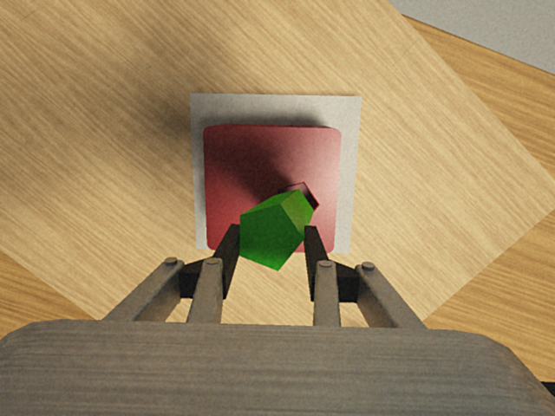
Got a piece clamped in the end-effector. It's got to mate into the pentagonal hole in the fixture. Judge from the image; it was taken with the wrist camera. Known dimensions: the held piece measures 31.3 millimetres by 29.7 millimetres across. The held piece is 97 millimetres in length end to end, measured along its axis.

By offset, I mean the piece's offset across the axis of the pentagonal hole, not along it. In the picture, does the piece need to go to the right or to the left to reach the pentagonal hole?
It needs to go to the right.

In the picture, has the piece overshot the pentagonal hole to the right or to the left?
It has overshot to the left.

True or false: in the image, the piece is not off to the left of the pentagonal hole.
False

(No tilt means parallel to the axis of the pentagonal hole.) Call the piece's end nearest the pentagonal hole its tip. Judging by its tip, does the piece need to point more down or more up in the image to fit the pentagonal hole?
up

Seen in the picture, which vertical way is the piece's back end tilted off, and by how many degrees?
Up, 8°

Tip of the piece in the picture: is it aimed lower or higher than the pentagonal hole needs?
lower

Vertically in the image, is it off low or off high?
Low

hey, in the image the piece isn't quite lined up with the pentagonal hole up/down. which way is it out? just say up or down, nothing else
down

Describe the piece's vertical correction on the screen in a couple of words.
Move it up

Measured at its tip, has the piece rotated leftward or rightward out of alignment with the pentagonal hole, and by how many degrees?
Rightward, 7°

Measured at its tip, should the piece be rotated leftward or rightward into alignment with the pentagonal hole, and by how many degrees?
Leftward, 7°
